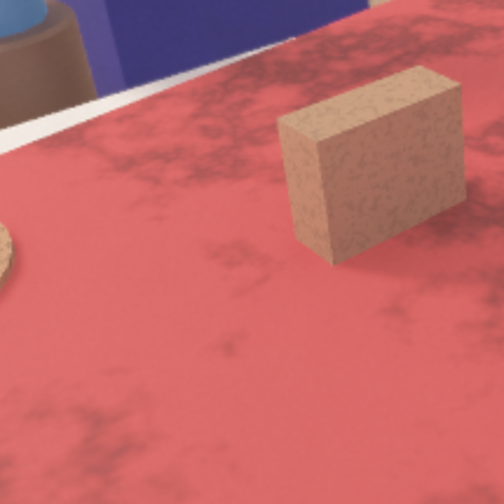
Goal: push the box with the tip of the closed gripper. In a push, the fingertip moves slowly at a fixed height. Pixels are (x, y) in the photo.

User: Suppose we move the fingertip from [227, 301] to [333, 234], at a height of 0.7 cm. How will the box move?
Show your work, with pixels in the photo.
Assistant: In the photo, it goes mostly right.
The center of mass is at [378, 161]. Projected to the push's height, it's at [382, 202].
The push's line passes through the center of mass.
Pushing right, through the center of mass, slides it with almost no turn.
Answer: It slides along with almost no turn.
